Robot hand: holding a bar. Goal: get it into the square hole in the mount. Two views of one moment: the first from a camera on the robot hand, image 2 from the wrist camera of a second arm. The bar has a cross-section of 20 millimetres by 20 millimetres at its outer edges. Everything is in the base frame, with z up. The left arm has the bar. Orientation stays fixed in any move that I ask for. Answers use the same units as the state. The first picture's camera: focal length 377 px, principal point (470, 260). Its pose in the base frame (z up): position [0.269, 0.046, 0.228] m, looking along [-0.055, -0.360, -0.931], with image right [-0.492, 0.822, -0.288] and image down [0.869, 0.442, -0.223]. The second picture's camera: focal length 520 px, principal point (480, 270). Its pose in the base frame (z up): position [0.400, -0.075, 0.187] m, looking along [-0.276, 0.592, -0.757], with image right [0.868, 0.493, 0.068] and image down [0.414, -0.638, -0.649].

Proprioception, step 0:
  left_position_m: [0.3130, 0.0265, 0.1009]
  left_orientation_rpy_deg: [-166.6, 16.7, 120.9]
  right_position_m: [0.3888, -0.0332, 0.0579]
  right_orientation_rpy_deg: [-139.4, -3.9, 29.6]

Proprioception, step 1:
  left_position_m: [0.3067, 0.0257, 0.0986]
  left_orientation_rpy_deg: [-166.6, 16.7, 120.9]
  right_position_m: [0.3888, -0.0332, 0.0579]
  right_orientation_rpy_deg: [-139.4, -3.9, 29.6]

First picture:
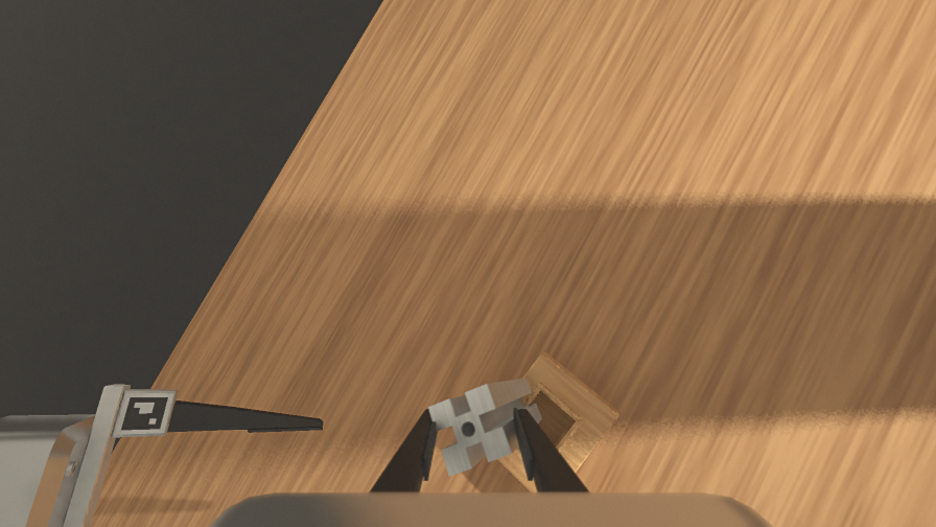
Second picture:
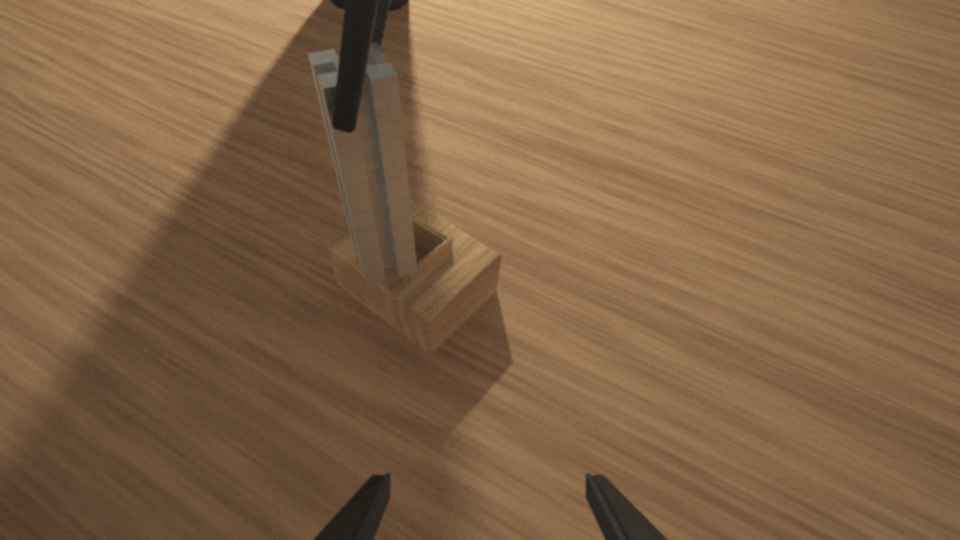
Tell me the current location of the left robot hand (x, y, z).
[0.3067, 0.0257, 0.0986]

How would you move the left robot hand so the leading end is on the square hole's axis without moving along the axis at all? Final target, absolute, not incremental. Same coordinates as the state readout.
[0.3066, 0.0414, 0.0986]

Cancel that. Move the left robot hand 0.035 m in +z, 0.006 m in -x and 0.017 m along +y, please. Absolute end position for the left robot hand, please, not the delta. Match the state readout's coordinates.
[0.3007, 0.0427, 0.1336]

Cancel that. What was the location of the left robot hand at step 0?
[0.3130, 0.0265, 0.1009]

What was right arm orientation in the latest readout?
[-139.4, -3.9, 29.6]
